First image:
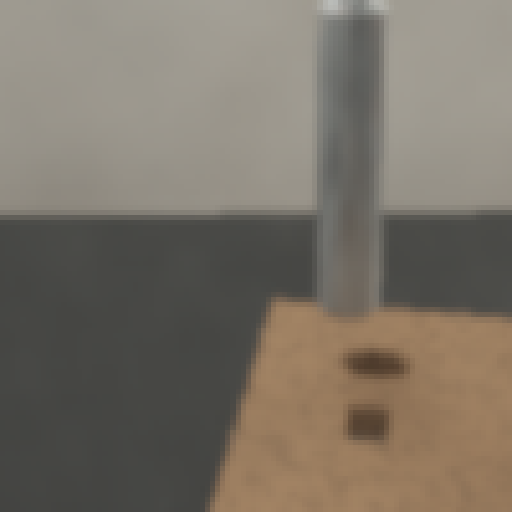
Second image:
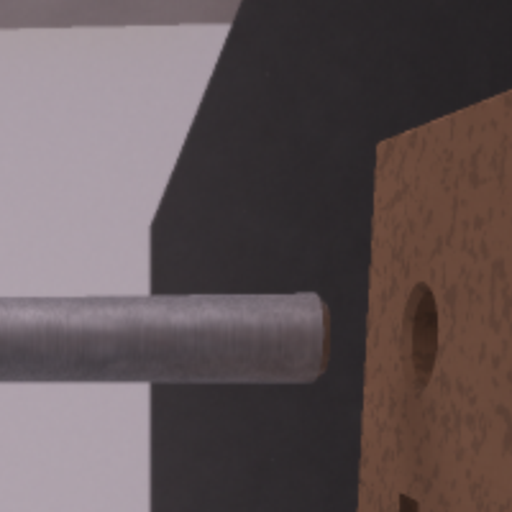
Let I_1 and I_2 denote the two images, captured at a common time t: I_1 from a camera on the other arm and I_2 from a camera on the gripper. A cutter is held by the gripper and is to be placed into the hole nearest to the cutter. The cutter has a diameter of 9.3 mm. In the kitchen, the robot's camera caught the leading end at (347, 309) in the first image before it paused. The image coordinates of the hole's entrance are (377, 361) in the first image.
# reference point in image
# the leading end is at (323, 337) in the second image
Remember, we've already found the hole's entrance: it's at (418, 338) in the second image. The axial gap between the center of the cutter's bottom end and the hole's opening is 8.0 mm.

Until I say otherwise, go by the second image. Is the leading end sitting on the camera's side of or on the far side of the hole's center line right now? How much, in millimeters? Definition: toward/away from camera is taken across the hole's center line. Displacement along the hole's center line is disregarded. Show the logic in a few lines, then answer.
The second image: leading end at (323, 337), hole at (418, 338)
The first image: leading end at (347, 309), hole at (377, 361)
Let g be the gap along the axis, d the offset away from the second image's camera, and s the offset downward in the second image
s ≈ 0.0 mm
In the second image it looks 9.1 mm out along the axis: 0.95 g + 0.31 d = 9.1
In the first image it looks -4.9 mm across the axis (right is positive): -1.0 d = -4.9
Solving: g = 8.0 mm, d = 4.9 mm
So: Far side, 4.9 mm
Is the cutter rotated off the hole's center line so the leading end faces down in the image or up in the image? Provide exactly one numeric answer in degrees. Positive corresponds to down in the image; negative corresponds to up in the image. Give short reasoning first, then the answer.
Leading end at (323, 337)
30 mm back along its center line: (34, 339)
If it were straight, that would be at (34, 337)
The difference has a component of 2.6 px down in the image
At about 9.31 px/mm, that's 2.6 / 9.31 = 0.3 mm
Its back end leans asin(0.3 / 30) = 1° that way, so its leading end points up in the image
So: -1
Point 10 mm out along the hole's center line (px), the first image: (382, 299)
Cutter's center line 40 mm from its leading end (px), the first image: (351, 46)
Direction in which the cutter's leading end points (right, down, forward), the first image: [0.03, 0.91, 0.41]
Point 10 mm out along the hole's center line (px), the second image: (315, 338)
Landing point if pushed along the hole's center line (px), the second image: (402, 338)
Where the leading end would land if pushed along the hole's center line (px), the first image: (344, 359)
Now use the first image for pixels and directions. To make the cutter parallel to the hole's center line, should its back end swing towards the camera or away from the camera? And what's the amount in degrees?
Away, 1 deg
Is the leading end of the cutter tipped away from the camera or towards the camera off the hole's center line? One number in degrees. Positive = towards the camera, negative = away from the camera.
-1
